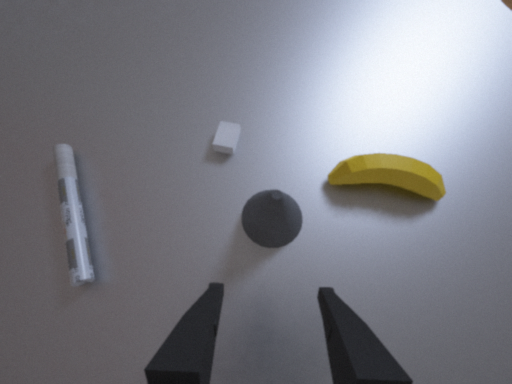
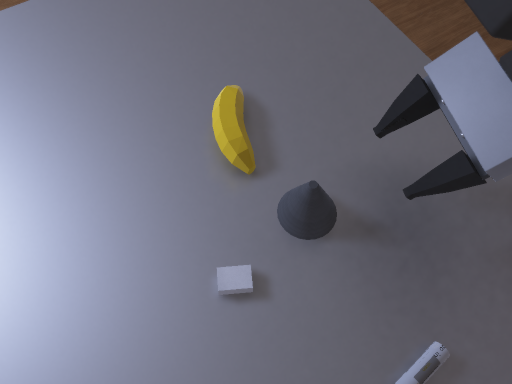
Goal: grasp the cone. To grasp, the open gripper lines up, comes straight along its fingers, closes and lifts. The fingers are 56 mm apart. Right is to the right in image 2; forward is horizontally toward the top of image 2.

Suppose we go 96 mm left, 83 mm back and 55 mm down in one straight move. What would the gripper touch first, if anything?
The cone
